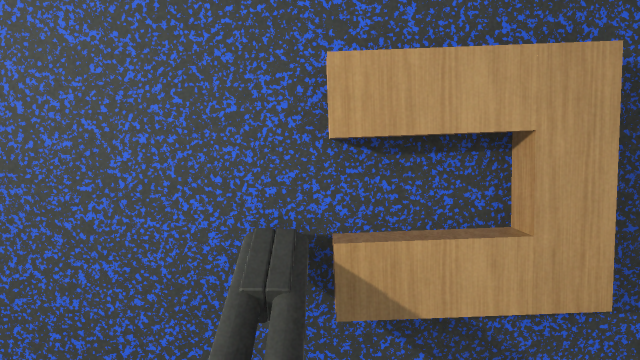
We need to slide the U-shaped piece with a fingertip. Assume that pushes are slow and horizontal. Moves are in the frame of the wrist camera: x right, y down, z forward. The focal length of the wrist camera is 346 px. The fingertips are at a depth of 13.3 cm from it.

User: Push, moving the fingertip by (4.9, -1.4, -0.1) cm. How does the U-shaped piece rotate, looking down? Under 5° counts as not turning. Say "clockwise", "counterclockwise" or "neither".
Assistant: neither

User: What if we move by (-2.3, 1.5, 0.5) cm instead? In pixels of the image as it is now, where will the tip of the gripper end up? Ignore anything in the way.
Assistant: (221, 280)
